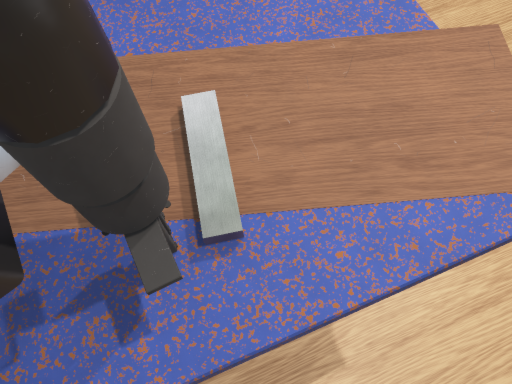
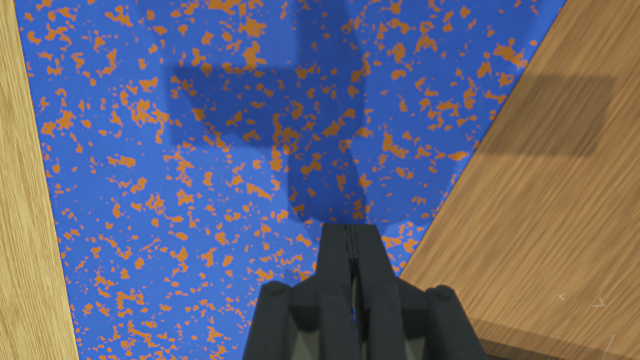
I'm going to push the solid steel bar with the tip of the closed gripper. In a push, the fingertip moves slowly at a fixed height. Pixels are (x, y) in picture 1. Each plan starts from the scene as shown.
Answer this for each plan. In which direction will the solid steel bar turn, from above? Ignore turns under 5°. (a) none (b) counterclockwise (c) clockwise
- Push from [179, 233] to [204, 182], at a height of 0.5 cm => b
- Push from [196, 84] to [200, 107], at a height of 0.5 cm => a
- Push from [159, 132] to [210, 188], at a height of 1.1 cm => b
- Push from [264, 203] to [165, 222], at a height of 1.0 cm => c
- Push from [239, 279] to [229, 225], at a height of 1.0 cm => a
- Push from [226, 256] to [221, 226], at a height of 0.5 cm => a
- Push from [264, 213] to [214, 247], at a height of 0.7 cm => c
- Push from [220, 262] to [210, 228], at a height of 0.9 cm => a
